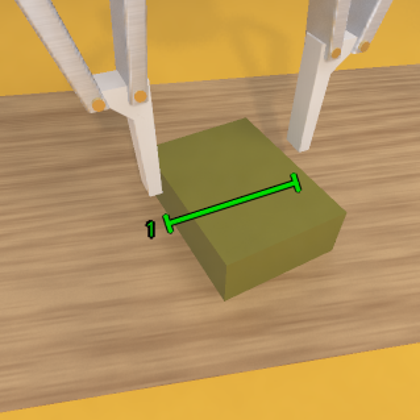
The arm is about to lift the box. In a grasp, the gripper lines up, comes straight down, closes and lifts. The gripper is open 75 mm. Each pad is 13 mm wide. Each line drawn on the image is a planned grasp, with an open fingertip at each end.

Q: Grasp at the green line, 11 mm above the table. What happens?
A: It's held firmly, and lifts cleanly.
